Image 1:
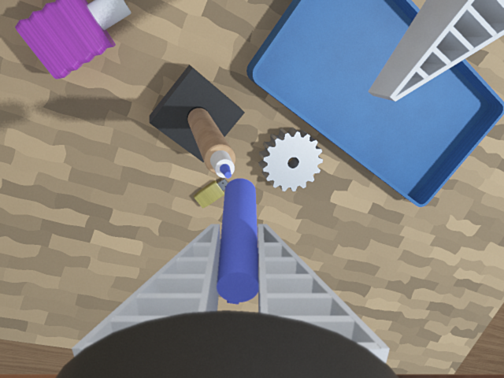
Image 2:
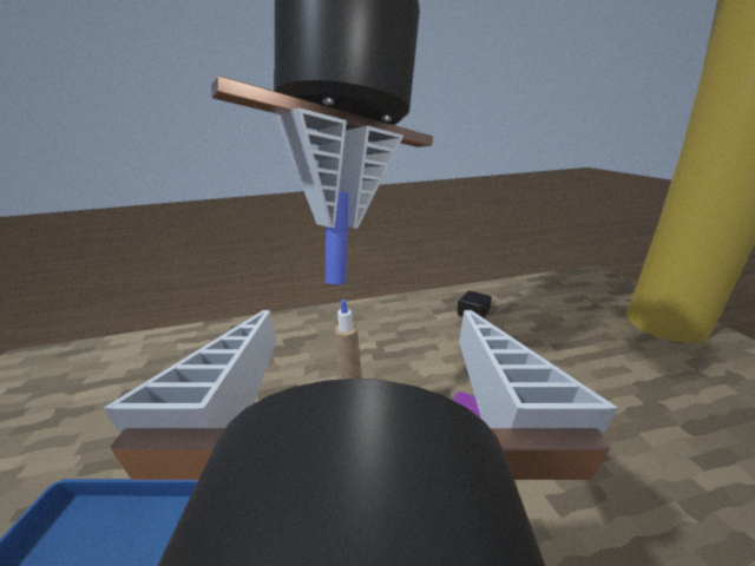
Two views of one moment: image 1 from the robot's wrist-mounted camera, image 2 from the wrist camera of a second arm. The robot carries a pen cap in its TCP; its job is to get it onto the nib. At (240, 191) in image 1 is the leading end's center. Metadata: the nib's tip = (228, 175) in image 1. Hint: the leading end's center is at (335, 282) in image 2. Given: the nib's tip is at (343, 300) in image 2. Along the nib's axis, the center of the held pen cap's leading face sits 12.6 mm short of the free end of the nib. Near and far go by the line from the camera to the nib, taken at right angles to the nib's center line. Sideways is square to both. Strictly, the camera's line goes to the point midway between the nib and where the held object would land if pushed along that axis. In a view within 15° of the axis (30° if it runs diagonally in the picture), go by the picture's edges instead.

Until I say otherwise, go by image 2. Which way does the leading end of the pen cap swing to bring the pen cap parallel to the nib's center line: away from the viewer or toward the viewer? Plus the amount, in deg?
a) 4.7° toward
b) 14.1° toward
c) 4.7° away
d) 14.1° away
d
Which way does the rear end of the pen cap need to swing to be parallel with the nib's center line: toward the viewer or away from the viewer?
toward
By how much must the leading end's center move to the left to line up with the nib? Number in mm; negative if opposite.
-3.2
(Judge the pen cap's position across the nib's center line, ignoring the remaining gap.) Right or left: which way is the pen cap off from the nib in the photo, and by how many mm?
Left, 3.2 mm
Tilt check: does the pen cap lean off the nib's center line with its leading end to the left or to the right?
left
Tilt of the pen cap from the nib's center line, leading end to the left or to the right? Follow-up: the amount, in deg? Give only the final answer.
left, 7.2°
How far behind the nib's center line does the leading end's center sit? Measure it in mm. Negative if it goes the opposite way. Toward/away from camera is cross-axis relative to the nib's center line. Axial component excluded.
0.9
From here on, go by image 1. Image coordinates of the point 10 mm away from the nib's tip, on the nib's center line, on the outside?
(232, 183)
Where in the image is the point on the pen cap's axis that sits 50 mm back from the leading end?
(237, 284)
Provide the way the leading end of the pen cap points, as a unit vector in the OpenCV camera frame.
[-0.01, -0.53, 0.85]
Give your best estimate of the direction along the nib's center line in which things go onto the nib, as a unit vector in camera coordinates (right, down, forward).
[-0.23, -0.38, 0.89]
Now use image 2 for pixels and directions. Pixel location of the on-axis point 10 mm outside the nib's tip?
(341, 286)
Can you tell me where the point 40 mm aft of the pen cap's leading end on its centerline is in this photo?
(337, 213)
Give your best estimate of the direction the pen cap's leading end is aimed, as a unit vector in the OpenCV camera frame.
[-0.04, 0.98, 0.21]
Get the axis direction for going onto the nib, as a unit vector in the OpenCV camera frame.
[0.04, 0.89, 0.46]
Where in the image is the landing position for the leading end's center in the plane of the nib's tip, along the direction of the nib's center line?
(338, 300)
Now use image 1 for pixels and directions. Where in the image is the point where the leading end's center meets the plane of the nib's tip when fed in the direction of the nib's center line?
(233, 179)
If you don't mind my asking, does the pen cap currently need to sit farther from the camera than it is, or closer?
closer
